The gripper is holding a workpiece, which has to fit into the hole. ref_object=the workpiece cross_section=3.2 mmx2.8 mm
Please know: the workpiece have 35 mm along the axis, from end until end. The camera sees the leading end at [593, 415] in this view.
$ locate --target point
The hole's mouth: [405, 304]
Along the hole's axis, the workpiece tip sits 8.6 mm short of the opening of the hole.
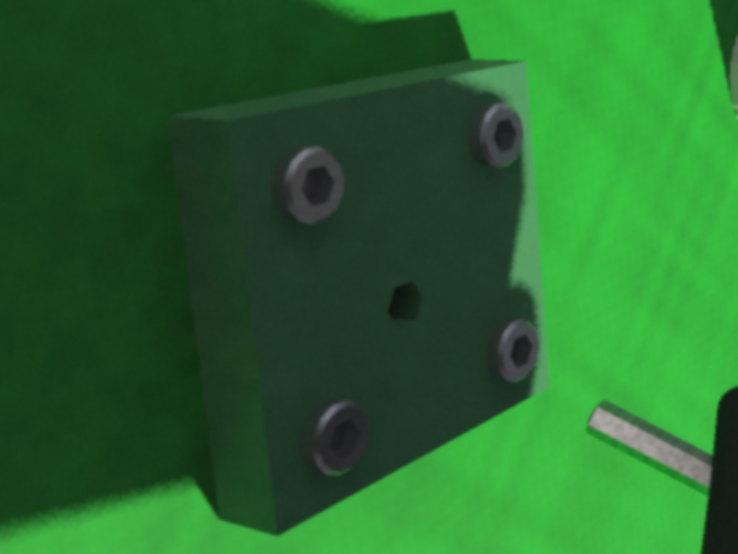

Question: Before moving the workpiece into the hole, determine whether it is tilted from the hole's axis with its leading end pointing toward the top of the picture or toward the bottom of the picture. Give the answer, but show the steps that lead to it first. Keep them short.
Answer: Leading end at [593, 415]
10 mm back along its center line: [697, 469]
If it were straight, that would be at [694, 434]
The difference has a component of 35.8 px toward the bottom of the picture
At about 12.42 px/mm, that's 35.8 / 12.42 = 2.9 mm
Its back end leans asin(2.9 / 10) = 17° that way, so its leading end points toward the top of the picture
=> up
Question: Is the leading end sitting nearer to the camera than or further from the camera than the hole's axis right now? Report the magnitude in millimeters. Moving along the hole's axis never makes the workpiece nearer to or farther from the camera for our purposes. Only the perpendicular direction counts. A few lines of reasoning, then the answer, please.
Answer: Leading end at [593, 415], hole at [405, 304]
Gap along the axis ≈ 8.6 mm
Pushed straight in, it lands at [513, 399]
Its miss has a component of 125.2 px further from the camera
Scale that way ≈ 7.87 px/mm
Offset = 125.2 / 7.87 = 15.9 mm
=> further, 15.9 mm
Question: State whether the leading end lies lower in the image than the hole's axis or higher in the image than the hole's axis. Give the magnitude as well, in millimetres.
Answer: lower, 6.1 mm
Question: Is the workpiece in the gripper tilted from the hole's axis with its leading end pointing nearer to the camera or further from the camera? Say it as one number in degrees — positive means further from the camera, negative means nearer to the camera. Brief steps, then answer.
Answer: If it were straight, the workpiece would be seen about 56° from end-on
It's seen about 80° from end-on
Its back end leans 80 - 56 = 24° further from the camera, so its leading end points nearer to the camera
=> -24
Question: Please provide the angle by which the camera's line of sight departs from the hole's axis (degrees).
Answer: 47 degrees
